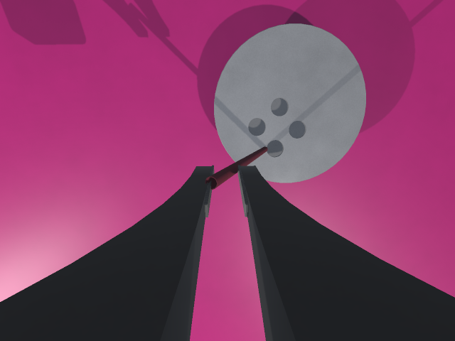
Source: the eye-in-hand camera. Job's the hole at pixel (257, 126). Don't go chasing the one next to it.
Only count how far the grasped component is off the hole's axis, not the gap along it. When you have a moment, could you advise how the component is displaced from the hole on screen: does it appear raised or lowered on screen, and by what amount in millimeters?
Lowered, 17.9 mm
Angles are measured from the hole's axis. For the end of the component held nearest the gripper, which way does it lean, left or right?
left
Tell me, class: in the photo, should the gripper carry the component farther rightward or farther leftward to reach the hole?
It should carry it farther leftward.
